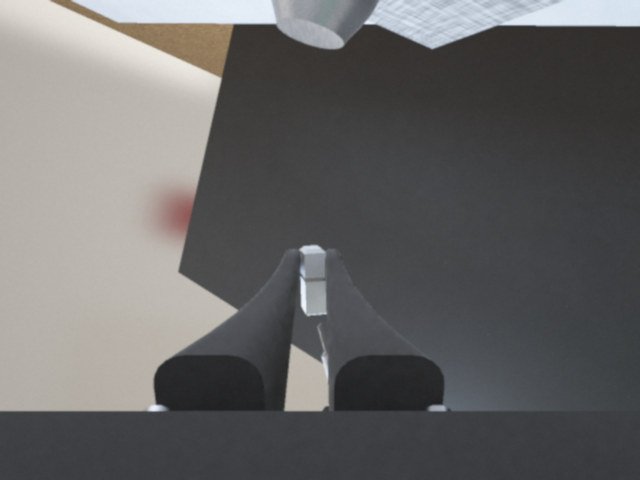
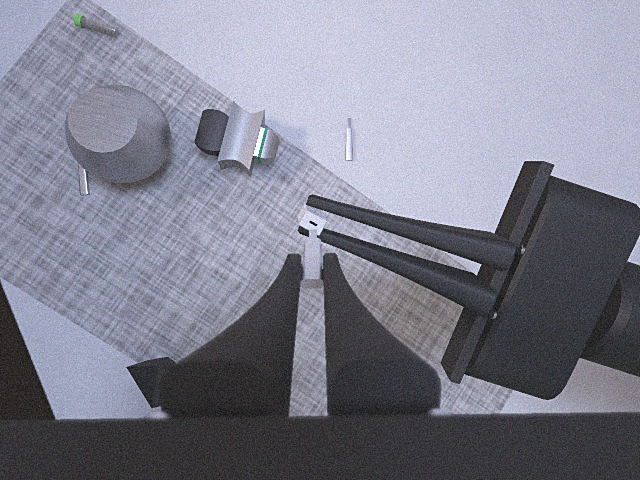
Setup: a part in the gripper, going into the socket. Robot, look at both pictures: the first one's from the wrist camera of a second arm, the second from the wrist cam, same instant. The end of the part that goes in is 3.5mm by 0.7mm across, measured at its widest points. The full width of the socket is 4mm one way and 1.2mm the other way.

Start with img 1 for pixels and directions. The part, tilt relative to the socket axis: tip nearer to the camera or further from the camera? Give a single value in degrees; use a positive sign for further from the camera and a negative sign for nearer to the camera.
0
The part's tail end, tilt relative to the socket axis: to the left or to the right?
Right
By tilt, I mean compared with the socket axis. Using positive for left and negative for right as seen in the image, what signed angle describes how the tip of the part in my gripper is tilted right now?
13°
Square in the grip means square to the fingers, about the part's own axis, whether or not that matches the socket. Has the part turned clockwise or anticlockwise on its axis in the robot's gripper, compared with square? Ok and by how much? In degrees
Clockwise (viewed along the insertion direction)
Can't tell exactly from this view: somewhere between 12° clockwise and 19° anticlockwise. A closer look or another angle would help.
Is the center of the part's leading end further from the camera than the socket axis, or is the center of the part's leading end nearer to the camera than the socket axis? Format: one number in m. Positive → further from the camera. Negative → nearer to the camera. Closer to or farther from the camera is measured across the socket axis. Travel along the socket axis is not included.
-0.0001
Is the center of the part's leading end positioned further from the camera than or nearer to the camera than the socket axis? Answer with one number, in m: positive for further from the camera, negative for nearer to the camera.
-0.0001
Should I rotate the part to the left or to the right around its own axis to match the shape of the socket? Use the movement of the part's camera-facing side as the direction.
Right
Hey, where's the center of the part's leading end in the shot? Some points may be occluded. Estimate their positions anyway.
(319, 324)
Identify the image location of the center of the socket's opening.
(314, 310)
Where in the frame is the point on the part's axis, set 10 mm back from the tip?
(326, 349)
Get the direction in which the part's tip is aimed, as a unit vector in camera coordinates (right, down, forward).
[-0.25, -0.96, -0.13]
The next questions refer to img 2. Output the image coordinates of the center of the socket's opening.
(313, 223)
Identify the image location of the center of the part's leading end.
(313, 230)
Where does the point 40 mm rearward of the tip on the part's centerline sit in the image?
(312, 278)
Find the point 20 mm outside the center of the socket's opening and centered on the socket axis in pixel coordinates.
(316, 234)
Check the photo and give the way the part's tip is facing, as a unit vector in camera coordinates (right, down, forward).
[-0.01, -0.46, 0.89]
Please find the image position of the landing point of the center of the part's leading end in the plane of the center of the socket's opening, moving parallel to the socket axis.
(312, 227)
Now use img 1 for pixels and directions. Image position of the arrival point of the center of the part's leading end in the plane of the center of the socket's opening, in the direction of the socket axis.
(319, 310)
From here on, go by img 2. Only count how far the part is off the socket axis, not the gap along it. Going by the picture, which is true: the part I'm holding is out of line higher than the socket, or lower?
lower
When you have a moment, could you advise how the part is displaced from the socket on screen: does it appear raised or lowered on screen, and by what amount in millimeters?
Lowered, 1.8 mm
